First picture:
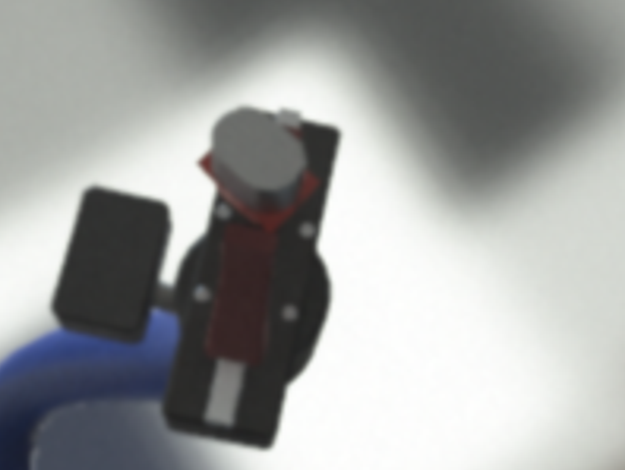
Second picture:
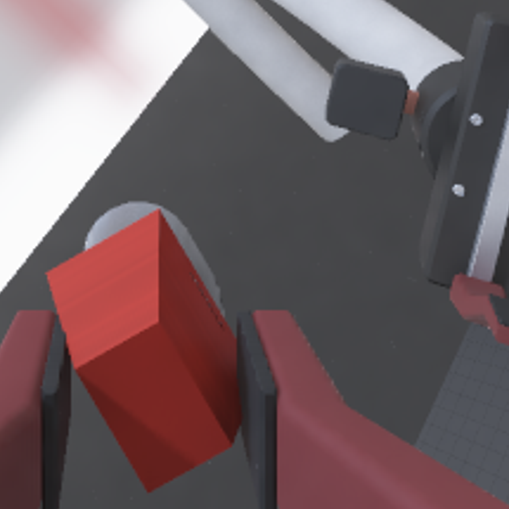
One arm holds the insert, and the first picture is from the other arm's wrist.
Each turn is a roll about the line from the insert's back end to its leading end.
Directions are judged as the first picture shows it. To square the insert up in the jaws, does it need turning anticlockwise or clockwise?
Anticlockwise
